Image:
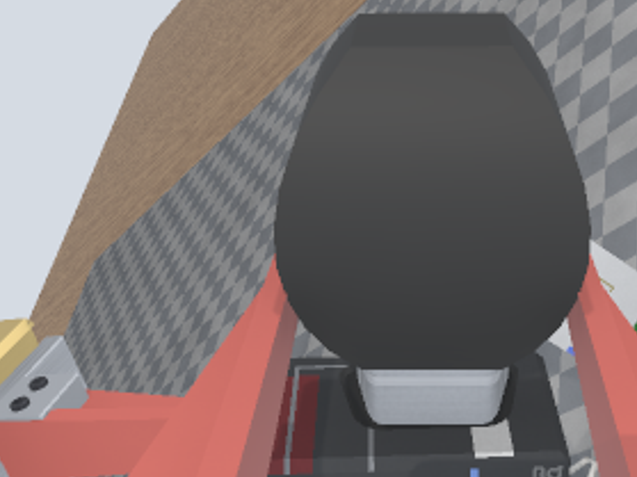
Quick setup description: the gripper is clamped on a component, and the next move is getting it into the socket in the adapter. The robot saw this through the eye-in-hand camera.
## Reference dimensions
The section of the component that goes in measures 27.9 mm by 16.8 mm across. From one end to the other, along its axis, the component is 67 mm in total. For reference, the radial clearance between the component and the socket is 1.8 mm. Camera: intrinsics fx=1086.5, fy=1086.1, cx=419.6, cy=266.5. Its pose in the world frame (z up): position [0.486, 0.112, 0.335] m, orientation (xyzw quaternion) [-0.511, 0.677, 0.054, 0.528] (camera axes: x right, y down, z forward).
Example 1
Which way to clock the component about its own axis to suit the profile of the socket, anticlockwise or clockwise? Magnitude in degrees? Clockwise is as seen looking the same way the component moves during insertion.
anticlockwise, 3°
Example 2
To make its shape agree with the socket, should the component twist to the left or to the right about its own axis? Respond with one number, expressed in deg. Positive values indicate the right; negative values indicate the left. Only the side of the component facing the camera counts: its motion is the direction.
3
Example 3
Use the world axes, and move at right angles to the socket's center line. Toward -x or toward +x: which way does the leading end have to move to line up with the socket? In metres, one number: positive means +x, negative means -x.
0.002
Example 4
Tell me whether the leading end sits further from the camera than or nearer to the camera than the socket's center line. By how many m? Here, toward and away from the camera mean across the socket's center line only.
nearer, 0.002 m
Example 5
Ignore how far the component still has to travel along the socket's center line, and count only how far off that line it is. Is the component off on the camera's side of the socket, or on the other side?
the camera's side
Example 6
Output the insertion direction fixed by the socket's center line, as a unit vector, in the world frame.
[-0.37, 0.69, -0.62]
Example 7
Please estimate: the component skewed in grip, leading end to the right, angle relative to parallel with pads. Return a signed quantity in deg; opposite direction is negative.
0
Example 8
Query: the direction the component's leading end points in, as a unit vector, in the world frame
[-0.37, 0.69, -0.62]
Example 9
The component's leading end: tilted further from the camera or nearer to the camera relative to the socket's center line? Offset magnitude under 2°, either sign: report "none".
none
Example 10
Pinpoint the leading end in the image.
[432, 398]
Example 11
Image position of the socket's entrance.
[430, 392]
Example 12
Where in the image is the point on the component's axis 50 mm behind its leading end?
[431, 134]
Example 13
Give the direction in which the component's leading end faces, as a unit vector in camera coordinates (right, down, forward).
[0.01, 0.89, 0.45]
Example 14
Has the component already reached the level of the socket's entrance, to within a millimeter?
yes
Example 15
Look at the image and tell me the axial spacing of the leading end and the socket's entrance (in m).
0.000 m
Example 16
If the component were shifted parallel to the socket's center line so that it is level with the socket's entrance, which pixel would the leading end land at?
[432, 399]
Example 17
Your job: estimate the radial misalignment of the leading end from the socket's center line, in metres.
0.002 m
